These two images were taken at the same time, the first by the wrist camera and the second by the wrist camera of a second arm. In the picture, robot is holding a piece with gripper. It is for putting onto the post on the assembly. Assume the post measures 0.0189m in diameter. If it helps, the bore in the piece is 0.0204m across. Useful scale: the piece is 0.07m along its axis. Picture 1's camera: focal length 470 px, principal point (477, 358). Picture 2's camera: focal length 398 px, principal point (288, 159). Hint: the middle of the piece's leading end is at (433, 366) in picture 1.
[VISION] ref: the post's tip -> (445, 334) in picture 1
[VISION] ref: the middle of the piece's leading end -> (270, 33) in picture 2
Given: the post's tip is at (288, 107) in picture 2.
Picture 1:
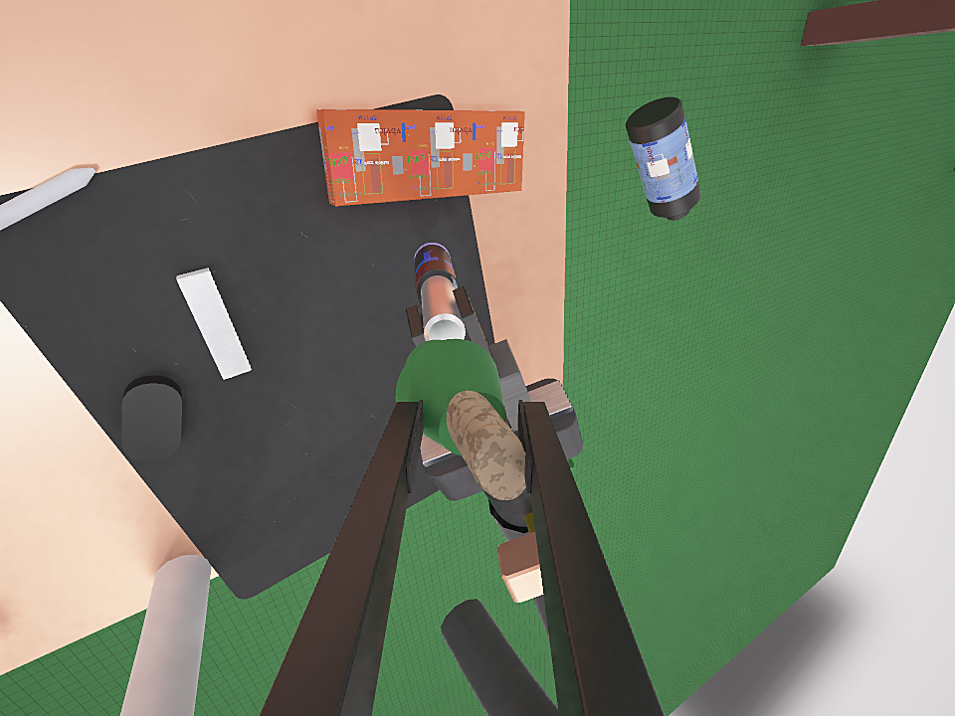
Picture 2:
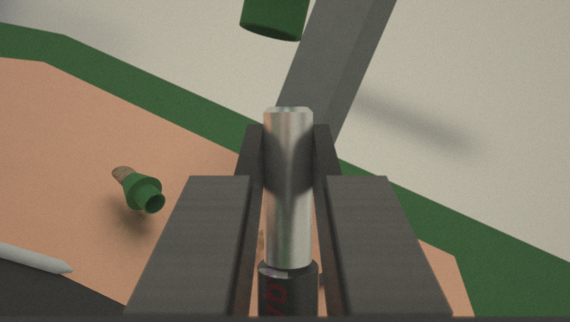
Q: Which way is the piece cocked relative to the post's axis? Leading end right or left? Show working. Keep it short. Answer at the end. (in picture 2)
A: Leading end at (270, 33)
10 mm back along its center line: (276, 5)
If it were straight, that would be at (270, 5)
The difference has a component of 6.2 px right
At about 2.71 px/mm, that's 6.2 / 2.71 = 2.3 mm
Its tail end leans asin(2.3 / 10) = 13° that way, so its leading end points left
=> Left
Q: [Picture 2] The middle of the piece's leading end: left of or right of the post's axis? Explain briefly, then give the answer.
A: Leading end at (270, 33), post at (288, 107)
Gap along the axis ≈ 27.4 mm
Pushed straight on, it lands at (270, 107)
Its miss has a component of 17.5 px left
Scale that way ≈ 2.63 px/mm
Offset = 17.5 / 2.63 = 6.7 mm
=> Left
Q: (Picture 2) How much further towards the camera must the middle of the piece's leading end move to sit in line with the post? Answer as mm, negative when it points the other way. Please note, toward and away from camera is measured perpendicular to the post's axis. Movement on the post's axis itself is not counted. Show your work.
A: Picture 2: leading end at (270, 33), post at (288, 107)
Picture 1: leading end at (433, 366), post at (445, 334)
Let g be the gap along the axis, d the offset away from picture 2's camera, and s the offset to the right in picture 2
s ≈ -6.6 mm
In picture 2 it looks 27.3 mm out along the axis: 1.0 g - 0.02 d = 27.3
In picture 1 it looks 11.9 mm out along the axis: 0.41 g - 0.88 d - 0.23 s = 11.9
Solving: g = 27.3 mm, d = 0.9 mm
=> 0.9
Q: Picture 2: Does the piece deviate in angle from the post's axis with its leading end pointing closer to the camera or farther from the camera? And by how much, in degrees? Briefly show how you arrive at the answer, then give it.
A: Leading end at (270, 33)
10 mm back along its center line: (276, 5)
If it were straight, that would be at (270, 5)
The difference has a component of 0.2 px closer to the camera
At about 0.73 px/mm, that's 0.2 / 0.73 = 0.3 mm
Its tail end leans asin(0.3 / 10) = 2° that way, so its leading end points farther from the camera
=> 2° farther
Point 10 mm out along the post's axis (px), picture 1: (446, 344)
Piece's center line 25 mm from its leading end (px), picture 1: (452, 394)
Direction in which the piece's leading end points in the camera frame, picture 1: [-0.35, -0.37, 0.86]
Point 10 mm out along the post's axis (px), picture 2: (288, 80)
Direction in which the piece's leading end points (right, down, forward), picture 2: [-0.23, 0.96, 0.13]
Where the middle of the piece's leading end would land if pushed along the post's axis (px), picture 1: (430, 338)
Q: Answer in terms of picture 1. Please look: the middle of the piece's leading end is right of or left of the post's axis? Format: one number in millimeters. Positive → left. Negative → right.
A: 6.6
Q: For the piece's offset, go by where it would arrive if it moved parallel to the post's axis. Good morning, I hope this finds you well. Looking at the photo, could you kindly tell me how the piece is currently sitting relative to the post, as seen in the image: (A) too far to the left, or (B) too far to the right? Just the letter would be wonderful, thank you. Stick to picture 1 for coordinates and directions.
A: A
